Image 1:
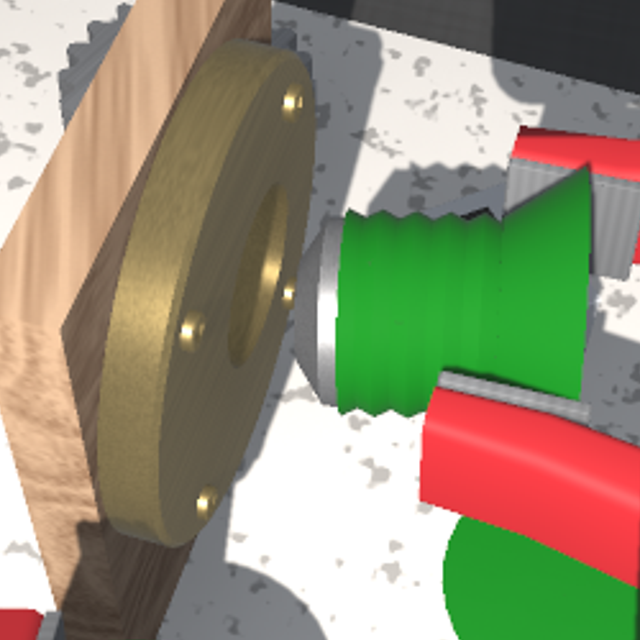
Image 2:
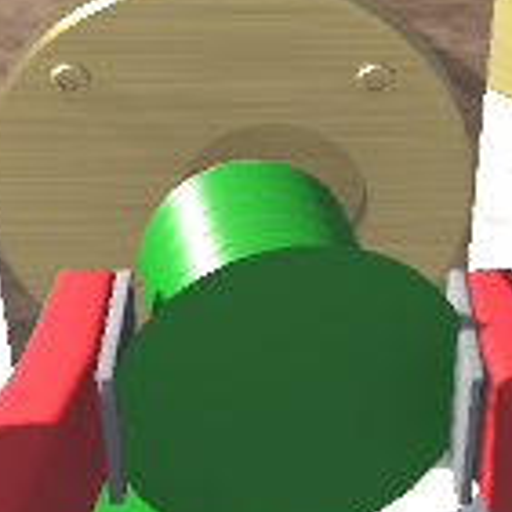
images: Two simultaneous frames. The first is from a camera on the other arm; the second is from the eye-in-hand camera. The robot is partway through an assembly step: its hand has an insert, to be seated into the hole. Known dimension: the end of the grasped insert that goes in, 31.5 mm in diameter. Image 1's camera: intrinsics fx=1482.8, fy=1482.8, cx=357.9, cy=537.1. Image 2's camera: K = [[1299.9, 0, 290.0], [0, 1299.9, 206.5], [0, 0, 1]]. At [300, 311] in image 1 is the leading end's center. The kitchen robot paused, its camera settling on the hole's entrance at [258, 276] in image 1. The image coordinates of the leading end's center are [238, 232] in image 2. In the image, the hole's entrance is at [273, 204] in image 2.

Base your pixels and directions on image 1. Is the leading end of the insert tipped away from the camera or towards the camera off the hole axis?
Towards
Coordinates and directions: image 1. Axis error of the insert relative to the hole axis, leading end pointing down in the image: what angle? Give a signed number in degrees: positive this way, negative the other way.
12
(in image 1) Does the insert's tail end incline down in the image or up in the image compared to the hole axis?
Up
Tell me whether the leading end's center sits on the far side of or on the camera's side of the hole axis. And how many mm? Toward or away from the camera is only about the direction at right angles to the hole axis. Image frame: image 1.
4.2 mm to the camera's side
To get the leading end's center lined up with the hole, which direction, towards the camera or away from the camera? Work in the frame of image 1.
Away
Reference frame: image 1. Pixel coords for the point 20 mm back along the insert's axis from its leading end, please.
[419, 316]
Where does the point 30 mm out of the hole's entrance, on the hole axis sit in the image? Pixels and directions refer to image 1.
[428, 319]
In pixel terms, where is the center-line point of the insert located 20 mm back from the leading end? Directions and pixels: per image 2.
[260, 299]
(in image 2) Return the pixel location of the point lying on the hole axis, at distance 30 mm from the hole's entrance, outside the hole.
[271, 317]
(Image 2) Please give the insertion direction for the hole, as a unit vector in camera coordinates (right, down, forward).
[0.00, -0.57, 0.82]
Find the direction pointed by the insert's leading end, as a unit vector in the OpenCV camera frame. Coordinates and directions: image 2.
[-0.20, -0.49, 0.85]
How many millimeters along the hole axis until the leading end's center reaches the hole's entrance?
9.2 mm
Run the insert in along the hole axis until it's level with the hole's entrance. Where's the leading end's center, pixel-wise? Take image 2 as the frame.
[240, 200]
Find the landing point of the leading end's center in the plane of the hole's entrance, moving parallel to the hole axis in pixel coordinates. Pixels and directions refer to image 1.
[248, 297]
